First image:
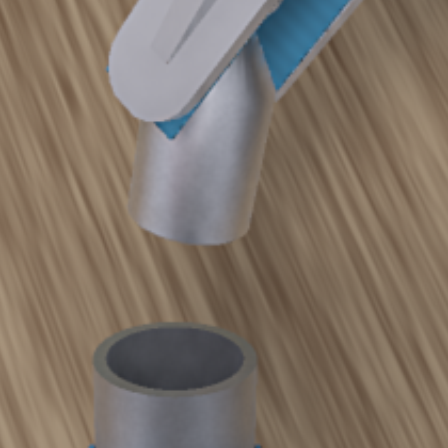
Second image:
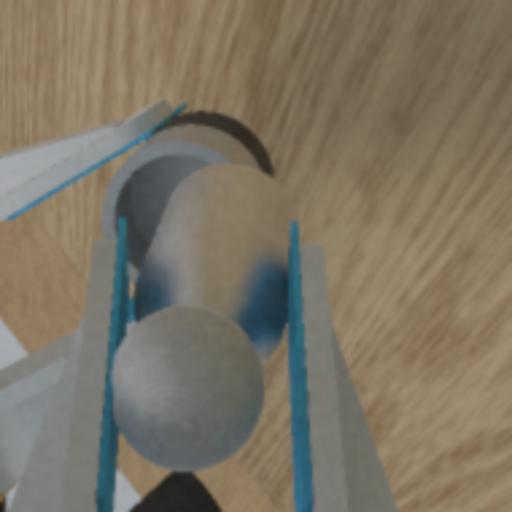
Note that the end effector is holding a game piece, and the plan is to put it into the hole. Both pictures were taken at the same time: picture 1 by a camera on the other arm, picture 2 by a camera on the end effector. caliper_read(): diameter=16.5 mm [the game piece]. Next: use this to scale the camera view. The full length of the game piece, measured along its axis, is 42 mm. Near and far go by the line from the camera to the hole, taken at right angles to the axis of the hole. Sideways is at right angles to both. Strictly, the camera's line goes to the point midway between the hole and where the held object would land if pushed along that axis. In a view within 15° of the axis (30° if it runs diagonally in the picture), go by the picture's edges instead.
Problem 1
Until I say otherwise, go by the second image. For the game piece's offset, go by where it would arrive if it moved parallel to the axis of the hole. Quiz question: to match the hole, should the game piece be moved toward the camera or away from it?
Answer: Away from it
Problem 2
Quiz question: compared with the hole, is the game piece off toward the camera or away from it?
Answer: Toward it
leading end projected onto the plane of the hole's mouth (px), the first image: (187, 324)
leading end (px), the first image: (187, 218)
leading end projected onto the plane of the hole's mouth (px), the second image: (246, 195)
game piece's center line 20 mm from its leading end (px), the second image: (208, 310)
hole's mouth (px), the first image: (174, 356)
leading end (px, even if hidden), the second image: (232, 226)
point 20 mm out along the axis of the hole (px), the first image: (174, 209)
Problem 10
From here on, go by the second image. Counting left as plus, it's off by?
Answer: -6.1 mm
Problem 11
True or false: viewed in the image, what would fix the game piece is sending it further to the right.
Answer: False
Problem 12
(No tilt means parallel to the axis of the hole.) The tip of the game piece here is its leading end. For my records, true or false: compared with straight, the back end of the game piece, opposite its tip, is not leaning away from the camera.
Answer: False
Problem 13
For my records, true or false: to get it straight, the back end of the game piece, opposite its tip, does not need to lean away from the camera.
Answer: True
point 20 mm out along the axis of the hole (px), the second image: (152, 265)
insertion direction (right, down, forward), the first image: [0.00, 0.96, 0.28]
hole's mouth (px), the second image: (179, 221)
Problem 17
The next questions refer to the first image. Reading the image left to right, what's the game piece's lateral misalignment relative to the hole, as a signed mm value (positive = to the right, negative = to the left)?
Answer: +1.7 mm
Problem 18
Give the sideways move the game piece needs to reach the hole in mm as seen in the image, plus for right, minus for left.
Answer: -1.7 mm
